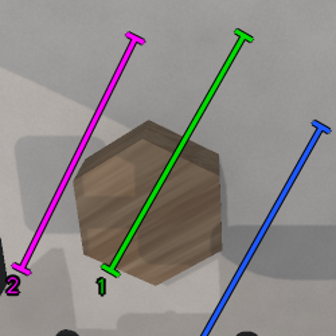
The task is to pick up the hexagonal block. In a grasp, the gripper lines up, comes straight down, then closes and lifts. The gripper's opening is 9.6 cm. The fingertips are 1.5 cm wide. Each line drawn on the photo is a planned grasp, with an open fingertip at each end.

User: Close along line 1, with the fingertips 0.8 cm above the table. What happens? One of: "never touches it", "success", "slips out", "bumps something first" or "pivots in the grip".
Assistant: success
